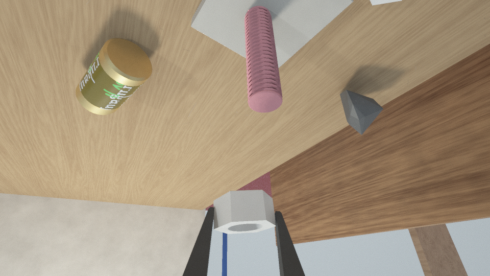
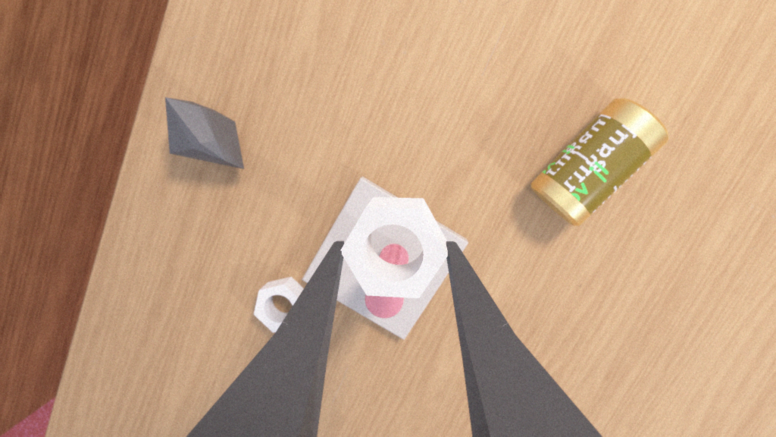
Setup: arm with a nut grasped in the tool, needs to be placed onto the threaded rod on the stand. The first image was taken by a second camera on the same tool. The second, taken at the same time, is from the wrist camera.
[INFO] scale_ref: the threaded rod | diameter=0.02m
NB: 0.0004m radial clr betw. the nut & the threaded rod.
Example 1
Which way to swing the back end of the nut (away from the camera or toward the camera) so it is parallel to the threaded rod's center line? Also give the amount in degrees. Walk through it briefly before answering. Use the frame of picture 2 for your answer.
If it were straight, the nut would be seen about 14° from end-on
It's seen about 18° from end-on
Its back end leans 18 - 14 = 4° away from the camera, so its leading end points toward the camera
Final answer: 4° toward

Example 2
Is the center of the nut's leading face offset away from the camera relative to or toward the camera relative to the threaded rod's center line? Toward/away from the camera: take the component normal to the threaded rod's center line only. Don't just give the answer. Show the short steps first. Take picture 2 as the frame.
Picture 2: leading end at (397,239), threaded rod at (383,300)
Picture 1: leading end at (243,199), threaded rod at (265,103)
Let g be the gap along the axis, d the offset away from picture 2's camera, and s the offset to the right in picture 2
s ≈ -0.4 mm
In picture 2 it looks -23.6 mm out along the axis: 0.38 g + 0.92 d = -23.6
In picture 1 it looks 57.5 mm out along the axis: 0.79 g - 0.55 d - 0.27 s = 57.5
Solving: g = 42.6 mm, d = -43.2 mm
Final answer: Toward

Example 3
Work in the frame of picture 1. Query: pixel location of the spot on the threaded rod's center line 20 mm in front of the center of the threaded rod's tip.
(268,134)

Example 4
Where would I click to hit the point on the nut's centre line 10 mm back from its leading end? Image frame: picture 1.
(244,215)

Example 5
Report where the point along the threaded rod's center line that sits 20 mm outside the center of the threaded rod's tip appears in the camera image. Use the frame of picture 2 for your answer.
(379,317)

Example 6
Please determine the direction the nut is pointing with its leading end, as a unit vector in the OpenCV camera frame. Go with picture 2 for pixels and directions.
[0.12, -0.26, 0.96]

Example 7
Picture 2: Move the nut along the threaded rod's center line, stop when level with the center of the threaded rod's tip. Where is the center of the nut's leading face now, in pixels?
(403,217)

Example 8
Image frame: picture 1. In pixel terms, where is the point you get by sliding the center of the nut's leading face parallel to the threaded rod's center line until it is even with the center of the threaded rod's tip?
(242,139)
